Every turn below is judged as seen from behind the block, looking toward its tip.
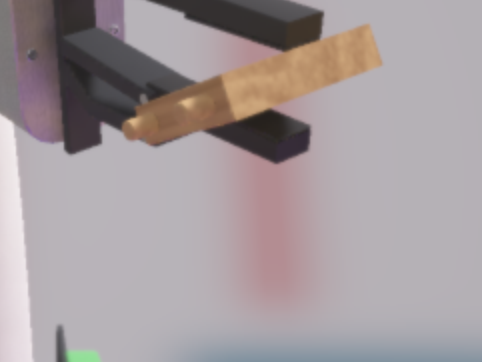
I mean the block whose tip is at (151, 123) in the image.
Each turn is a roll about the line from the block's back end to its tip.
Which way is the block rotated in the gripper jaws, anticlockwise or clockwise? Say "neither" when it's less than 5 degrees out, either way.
clockwise

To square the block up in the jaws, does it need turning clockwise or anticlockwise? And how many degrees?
anticlockwise, 31 degrees
